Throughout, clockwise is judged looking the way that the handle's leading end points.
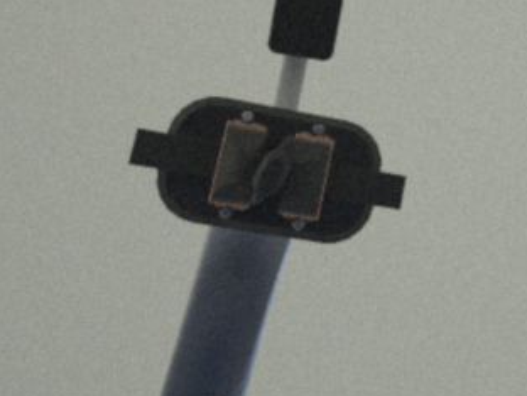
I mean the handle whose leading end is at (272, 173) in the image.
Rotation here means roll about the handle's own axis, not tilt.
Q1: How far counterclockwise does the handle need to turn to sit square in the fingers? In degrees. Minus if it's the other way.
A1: -17
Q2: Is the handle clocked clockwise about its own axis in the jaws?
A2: no
